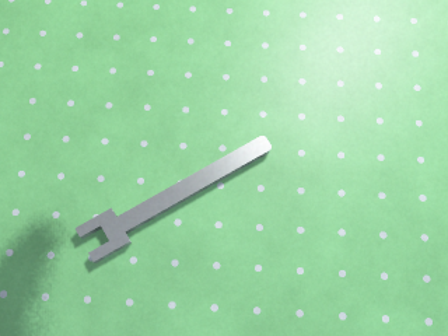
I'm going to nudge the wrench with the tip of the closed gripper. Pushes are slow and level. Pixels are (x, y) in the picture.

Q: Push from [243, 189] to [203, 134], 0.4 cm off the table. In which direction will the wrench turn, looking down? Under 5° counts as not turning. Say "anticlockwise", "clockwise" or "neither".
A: anticlockwise
